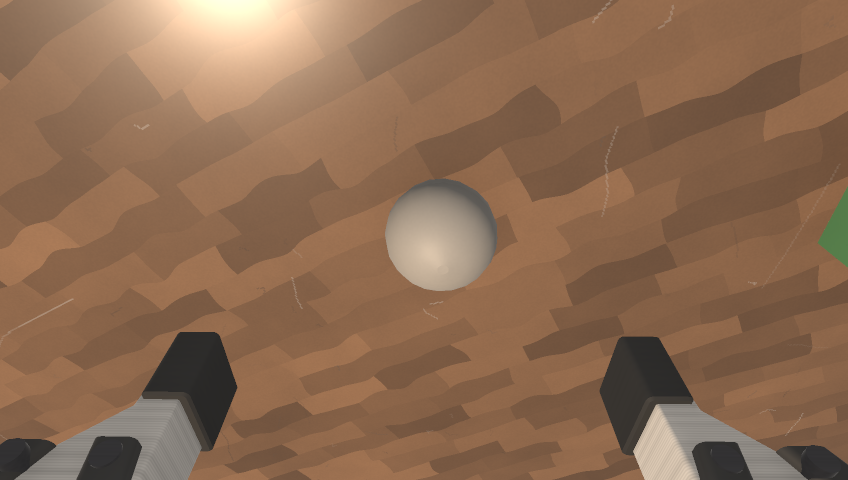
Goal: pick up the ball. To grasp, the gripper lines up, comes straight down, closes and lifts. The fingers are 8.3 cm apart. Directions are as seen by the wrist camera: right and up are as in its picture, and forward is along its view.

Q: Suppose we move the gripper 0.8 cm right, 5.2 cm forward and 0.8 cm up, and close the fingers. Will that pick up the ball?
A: No.

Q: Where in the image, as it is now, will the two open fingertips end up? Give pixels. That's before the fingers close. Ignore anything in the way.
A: (321, 294) and (569, 297)
